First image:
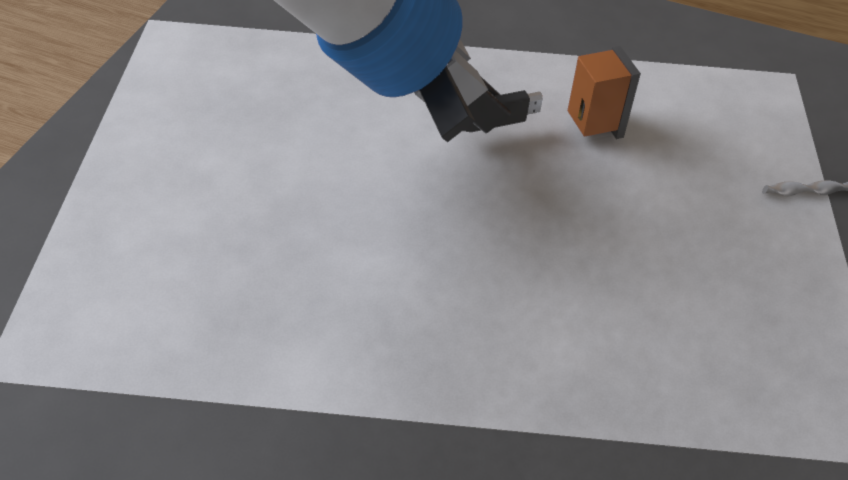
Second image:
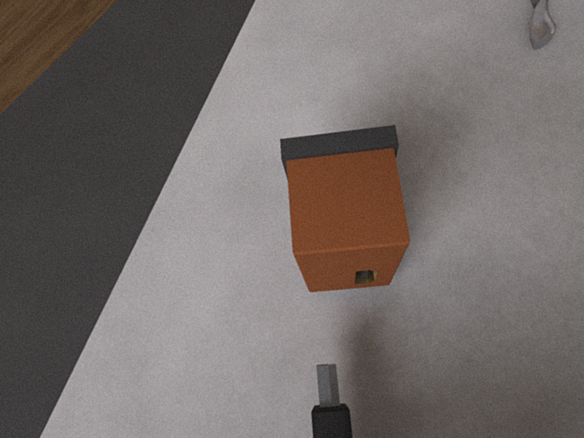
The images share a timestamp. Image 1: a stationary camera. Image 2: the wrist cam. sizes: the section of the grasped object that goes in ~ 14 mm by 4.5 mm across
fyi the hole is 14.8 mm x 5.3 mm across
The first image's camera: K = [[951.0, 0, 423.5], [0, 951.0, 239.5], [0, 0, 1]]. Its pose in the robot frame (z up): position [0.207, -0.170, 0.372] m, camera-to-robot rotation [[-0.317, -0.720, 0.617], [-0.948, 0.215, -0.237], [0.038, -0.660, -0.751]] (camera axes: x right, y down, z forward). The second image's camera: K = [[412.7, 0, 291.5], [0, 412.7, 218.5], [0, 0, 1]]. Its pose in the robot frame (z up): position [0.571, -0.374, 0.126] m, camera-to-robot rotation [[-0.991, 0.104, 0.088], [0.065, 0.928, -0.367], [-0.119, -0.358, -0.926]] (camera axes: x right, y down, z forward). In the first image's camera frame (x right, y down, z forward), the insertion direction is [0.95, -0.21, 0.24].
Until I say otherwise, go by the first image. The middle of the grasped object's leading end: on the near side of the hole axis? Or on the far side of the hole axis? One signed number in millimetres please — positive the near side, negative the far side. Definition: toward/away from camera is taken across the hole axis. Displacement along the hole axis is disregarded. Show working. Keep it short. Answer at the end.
The first image: tip at (540, 103), hole at (581, 110)
The second image: tip at (326, 365), hole at (365, 277)
Let g be the gap along the axis, d the offset away from the first image's camera, and s the offset downward in the first image
s ≈ -8.6 mm
In the first image it looks 22.1 mm out along the axis: 0.91 g + 0.41 d = 22.1
In the second image it looks -12.0 mm across the axis (right is positive): -0.77 d + 0.64 s = -12.0
Solving: g = 20.5 mm, d = 8.4 mm
So: -8.4
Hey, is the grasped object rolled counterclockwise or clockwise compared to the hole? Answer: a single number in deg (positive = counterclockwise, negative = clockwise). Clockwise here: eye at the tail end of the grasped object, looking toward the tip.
-2
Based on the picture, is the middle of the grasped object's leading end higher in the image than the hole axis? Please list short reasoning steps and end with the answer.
Tip at (540, 103), hole at (581, 110)
Gap along the axis ≈ 20.4 mm
Pushed straight in, it lands at (573, 96)
Its miss has a component of 15.2 px toward the top of the picture
Scale that way ≈ 1.77 px/mm
Offset = 15.2 / 1.77 = 8.6 mm
So: Yes
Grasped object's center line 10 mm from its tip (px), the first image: (523, 106)
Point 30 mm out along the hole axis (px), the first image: (532, 120)
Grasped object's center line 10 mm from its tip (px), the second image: (330, 410)
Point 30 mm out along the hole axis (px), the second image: (382, 405)
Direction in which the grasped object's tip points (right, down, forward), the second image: [-0.06, -0.93, 0.37]
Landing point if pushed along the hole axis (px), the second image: (318, 281)
